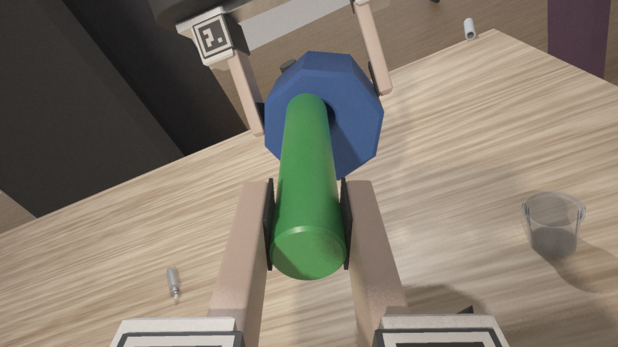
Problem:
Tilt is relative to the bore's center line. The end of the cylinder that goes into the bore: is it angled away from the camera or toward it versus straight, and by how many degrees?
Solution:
Toward the camera, 1.7°
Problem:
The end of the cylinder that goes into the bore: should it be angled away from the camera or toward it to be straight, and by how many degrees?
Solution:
Away from the camera, 1.7°
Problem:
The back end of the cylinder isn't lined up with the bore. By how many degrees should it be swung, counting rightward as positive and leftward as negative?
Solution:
-4.6°
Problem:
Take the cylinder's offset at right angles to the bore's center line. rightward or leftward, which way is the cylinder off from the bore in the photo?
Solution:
leftward
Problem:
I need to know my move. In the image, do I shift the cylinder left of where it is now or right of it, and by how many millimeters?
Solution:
Right of it, 4.8 mm
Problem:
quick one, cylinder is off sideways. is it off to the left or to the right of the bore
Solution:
to the left
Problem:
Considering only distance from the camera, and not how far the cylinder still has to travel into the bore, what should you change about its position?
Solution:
Move it farther from the camera
